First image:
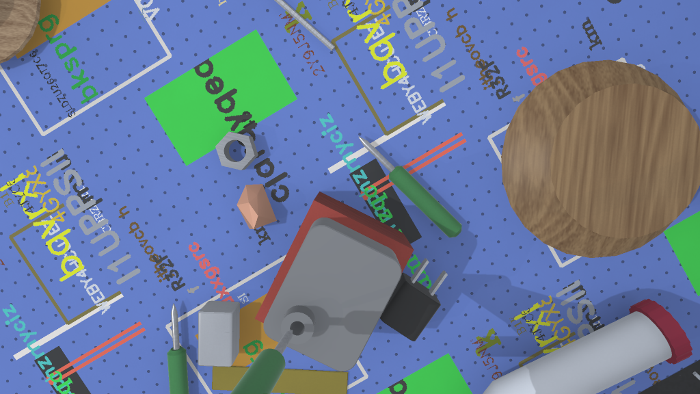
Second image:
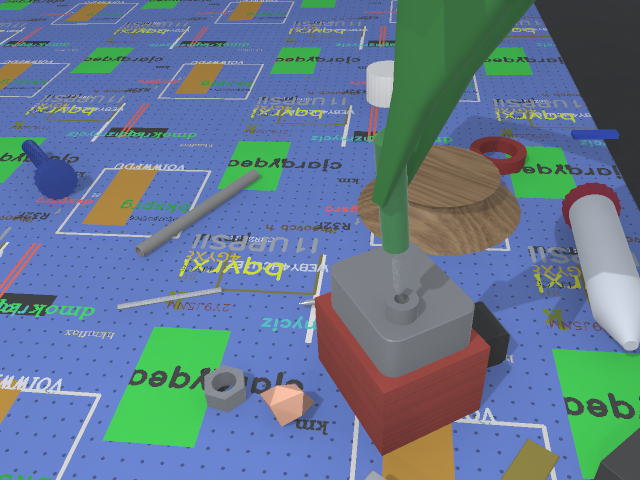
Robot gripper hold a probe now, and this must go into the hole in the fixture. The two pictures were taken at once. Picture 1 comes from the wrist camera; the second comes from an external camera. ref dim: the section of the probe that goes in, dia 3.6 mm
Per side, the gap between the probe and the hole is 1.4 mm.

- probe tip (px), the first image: [291, 330]
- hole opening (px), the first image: [297, 328]
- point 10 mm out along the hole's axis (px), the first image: [294, 338]
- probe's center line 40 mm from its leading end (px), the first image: [260, 378]
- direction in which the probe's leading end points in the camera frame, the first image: [0.13, -0.08, 0.99]
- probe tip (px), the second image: [398, 295]
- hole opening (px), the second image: [401, 298]
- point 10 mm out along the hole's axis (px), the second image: [402, 280]
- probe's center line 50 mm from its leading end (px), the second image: [393, 201]
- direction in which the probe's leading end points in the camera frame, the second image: [0.12, 0.72, 0.68]
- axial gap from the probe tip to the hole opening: 3 mm
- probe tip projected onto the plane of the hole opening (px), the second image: [398, 300]
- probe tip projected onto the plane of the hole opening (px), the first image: [292, 327]

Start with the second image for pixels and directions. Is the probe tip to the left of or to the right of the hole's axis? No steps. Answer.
left

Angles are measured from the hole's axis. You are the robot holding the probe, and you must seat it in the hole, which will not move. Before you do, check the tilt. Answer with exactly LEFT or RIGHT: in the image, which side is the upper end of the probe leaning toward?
LEFT

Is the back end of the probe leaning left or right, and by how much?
Left, 4°

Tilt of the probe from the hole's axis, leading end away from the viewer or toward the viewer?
away

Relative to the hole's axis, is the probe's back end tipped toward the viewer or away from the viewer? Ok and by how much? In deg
toward, 7°

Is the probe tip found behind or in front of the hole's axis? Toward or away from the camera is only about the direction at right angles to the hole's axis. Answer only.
in front

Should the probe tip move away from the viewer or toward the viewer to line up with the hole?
away
